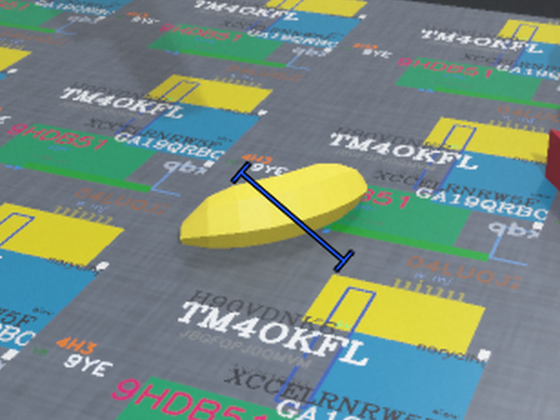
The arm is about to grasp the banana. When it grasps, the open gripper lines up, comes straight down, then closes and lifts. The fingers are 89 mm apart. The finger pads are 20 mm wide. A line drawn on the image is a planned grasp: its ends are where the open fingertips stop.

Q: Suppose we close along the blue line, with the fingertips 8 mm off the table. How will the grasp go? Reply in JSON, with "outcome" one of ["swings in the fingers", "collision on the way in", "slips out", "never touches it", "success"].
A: {"outcome": "success"}
